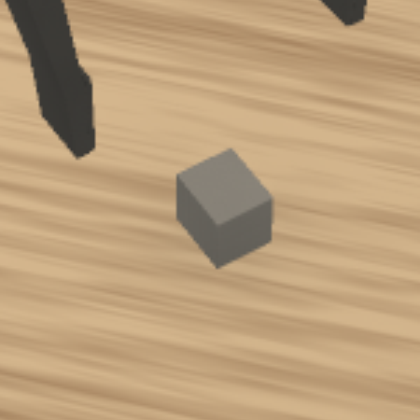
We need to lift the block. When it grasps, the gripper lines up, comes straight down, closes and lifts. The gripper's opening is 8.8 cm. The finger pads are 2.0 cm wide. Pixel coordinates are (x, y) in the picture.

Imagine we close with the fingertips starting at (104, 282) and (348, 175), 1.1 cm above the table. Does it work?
Yes.
